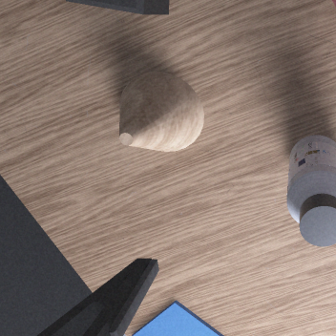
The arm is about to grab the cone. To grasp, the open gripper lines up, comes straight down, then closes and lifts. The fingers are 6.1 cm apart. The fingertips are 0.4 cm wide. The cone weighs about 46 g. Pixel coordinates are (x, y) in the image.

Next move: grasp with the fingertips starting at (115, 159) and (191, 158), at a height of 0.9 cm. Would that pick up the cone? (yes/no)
no
